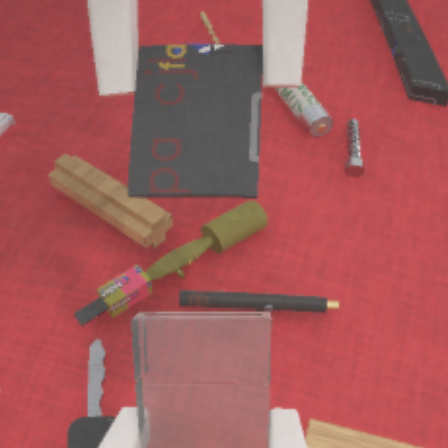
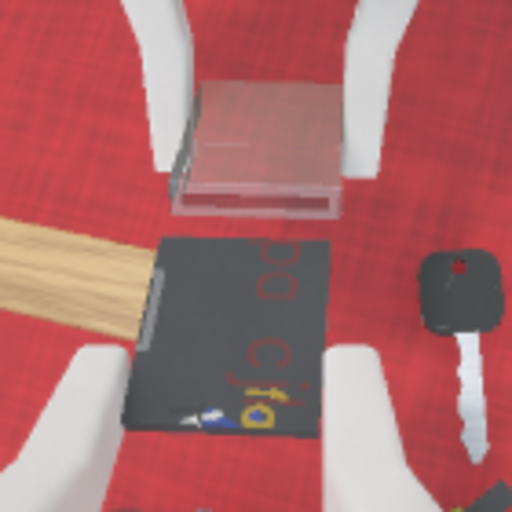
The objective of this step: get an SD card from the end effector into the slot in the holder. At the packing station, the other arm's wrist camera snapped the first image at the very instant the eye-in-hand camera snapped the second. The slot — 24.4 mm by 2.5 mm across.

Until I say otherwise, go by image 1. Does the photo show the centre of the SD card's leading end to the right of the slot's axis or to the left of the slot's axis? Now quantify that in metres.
left, 0.0016 m

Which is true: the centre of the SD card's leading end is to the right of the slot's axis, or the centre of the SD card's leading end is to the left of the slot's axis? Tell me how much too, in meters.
left, 0.0016 m

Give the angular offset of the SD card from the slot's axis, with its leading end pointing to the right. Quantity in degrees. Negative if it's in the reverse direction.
-3

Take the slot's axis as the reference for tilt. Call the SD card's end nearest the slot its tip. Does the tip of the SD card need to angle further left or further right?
Further right

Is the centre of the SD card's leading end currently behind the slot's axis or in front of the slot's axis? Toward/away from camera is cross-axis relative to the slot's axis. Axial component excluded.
in front

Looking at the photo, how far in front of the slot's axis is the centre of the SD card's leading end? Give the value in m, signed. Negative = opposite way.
0.0071

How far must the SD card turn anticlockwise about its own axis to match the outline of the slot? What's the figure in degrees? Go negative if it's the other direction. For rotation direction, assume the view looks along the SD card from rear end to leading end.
-2

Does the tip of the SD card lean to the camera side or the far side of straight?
It leans to the camera side, by 12°.

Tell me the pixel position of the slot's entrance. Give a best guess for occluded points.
[201, 314]

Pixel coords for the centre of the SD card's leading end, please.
[192, 196]

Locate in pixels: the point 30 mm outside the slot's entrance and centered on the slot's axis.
[200, 167]

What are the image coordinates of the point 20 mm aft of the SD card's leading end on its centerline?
[197, 98]

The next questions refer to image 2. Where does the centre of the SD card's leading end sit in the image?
[245, 242]

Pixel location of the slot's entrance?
[254, 201]

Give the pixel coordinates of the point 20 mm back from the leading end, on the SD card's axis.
[229, 353]

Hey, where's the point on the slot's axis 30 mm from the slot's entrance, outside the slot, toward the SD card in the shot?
[237, 308]

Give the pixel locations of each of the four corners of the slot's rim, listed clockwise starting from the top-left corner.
[180, 193], [329, 197], [329, 210], [180, 206]

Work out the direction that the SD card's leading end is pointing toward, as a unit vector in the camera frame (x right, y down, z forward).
[0.05, -0.78, 0.62]

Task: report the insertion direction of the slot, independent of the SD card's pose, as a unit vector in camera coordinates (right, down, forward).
[0.02, -0.63, 0.78]

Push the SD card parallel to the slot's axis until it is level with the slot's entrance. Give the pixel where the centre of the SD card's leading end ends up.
[258, 162]

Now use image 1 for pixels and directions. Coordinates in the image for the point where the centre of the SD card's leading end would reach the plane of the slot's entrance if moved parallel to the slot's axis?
[194, 322]
